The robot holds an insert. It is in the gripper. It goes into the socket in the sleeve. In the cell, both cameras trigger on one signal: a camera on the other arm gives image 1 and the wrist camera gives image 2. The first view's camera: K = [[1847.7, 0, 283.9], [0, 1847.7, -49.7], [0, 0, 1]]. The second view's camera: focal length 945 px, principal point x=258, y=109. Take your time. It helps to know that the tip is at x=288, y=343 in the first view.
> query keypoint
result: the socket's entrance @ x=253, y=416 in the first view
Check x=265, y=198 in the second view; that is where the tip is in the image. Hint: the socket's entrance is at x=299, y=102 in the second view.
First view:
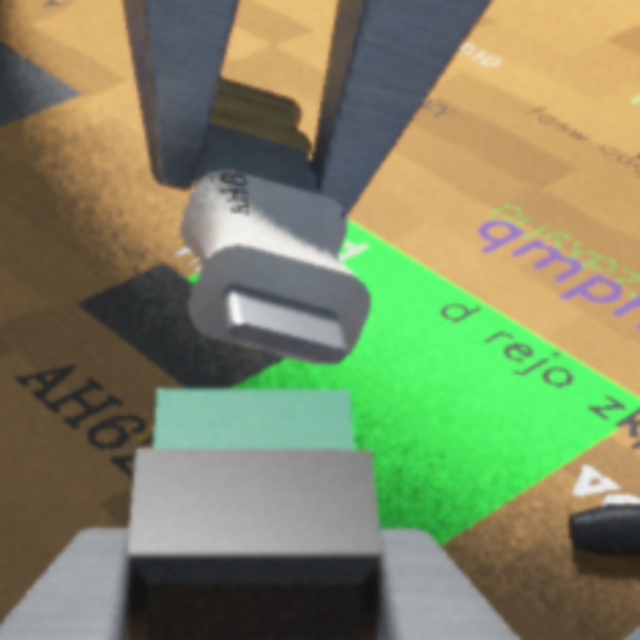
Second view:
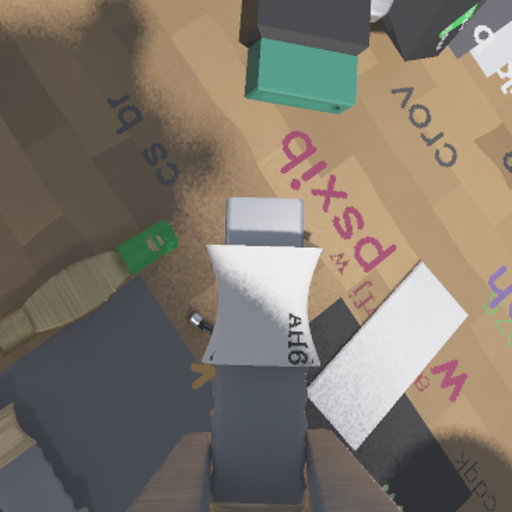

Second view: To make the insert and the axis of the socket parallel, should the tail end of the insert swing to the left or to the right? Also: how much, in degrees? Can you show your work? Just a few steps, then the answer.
Tip at x=265, y=198
50 mm back along its center line: x=257, y=486
If it were straight, that would be at x=244, y=492
The difference has a component of 12.1 px to the right
At about 5.86 px/mm, that's 12.1 / 5.86 = 2.1 mm
Its tail end leans asin(2.1 / 50) = 2° that way, so its tip points to the left
So: 2 degrees left

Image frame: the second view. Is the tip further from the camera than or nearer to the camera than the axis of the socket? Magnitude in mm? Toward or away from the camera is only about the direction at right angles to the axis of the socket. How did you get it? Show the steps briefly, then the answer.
The second view: tip at x=265, y=198, socket at x=299, y=102
The first view: tip at x=288, y=343, socket at x=253, y=416
Let g be the gap along the axis, d the offset away from the second view's camera, and s the offset to the right in the second view
s ≈ -5.1 mm
In the second view it looks 17.8 mm out along the axis: 0.96 g + 0.28 d = 17.8
In the first view it looks 7.9 mm out along the axis: 0.61 g - 0.74 d + 0.29 s = 7.9
Solving: g = 17.9 mm, d = 2.1 mm
So: 2.1 mm further

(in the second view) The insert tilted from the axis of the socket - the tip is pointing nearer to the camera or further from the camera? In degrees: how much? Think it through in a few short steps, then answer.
If it were straight, the insert would be seen about 79° from end-on
It's seen about 87° from end-on
Its tail end leans 87 - 79 = 8° further from the camera, so its tip points nearer to the camera
So: 8 degrees nearer

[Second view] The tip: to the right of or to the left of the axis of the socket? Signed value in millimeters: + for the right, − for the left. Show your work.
Tip at x=265, y=198, socket at x=299, y=102
Gap along the axis ≈ 17.9 mm
Pushed straight in, it lands at x=272, y=104
Its miss has a component of 27.7 px to the left
Scale that way ≈ 5.37 px/mm
Offset = 27.7 / 5.37 = 5.2 mm
So: -5.2

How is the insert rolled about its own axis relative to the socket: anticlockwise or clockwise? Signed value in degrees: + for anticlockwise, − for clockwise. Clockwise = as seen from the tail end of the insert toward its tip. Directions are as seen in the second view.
+19

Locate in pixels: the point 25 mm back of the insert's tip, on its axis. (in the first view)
x=267, y=241

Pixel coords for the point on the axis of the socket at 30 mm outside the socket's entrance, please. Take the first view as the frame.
x=252, y=254

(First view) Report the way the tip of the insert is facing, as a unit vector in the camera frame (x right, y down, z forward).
[0.10, 0.30, -0.95]

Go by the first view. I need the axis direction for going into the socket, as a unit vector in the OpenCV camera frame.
[0.02, 0.40, -0.92]

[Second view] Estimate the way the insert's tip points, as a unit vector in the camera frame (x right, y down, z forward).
[0.03, -0.99, 0.15]

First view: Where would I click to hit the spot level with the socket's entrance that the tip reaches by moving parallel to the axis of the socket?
x=292, y=447

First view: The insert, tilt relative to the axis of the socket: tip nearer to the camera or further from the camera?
Nearer
